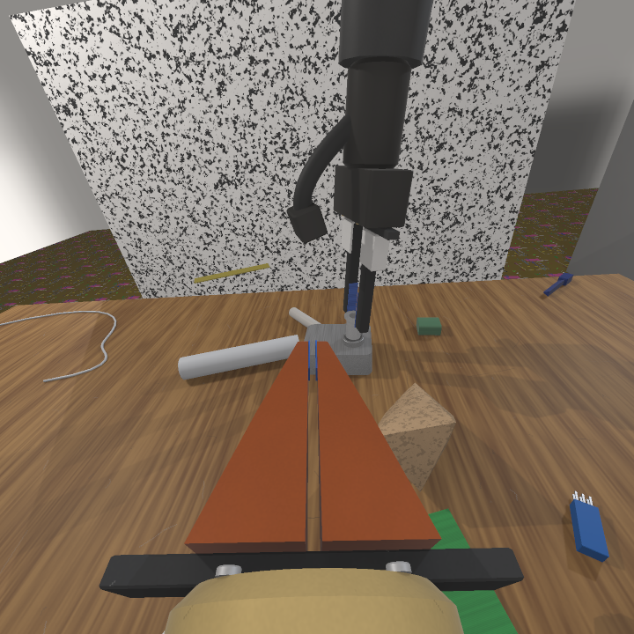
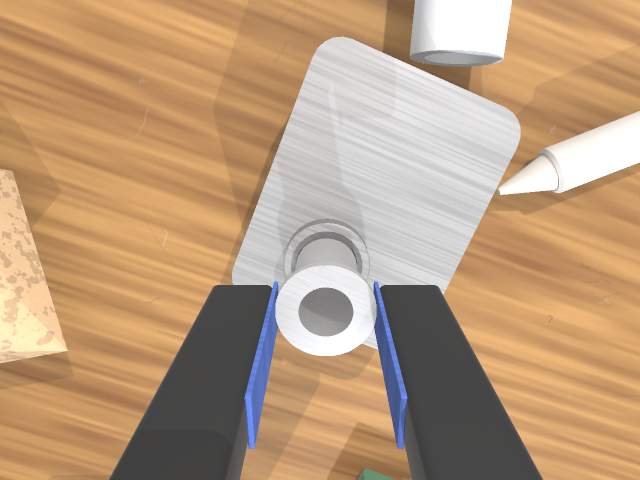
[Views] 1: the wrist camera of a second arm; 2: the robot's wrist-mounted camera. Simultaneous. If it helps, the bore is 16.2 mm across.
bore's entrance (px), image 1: (353, 336)
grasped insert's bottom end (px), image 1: (353, 335)
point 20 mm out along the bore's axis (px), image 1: (352, 320)
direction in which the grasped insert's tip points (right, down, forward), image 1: [0.00, 0.86, 0.51]
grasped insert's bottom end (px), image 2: (326, 267)
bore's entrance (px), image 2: (326, 266)
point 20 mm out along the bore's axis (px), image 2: (326, 292)
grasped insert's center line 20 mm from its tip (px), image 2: (326, 301)
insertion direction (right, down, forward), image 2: [0.00, -0.24, 0.97]
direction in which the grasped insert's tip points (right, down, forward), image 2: [0.00, -0.33, 0.94]
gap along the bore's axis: 0.001 m
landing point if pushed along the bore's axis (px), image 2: (326, 266)
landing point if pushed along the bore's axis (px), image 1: (353, 336)
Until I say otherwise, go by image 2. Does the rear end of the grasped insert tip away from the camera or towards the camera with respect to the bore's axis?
away
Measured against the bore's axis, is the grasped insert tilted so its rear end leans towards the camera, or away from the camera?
away
